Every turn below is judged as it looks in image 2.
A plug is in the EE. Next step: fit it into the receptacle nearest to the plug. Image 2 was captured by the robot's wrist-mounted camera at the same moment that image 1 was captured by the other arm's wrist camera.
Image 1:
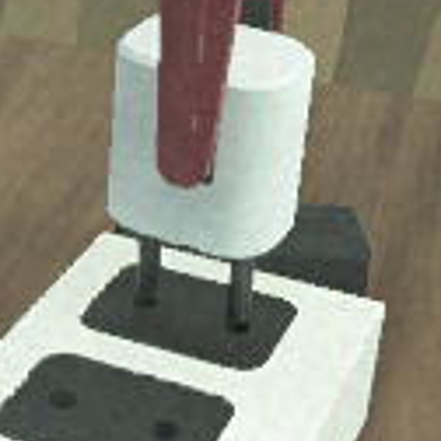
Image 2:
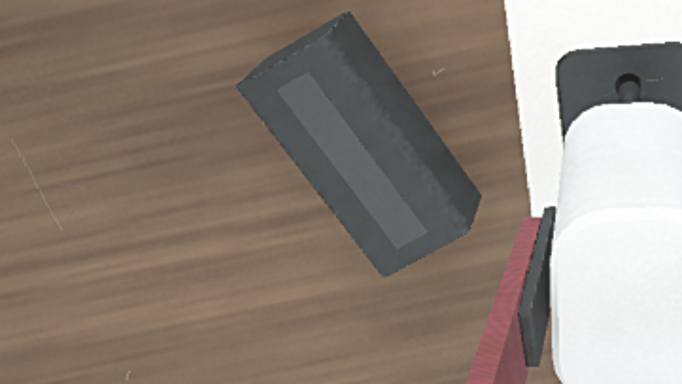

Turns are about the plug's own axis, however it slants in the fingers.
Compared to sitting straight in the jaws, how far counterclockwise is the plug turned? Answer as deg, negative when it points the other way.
-6
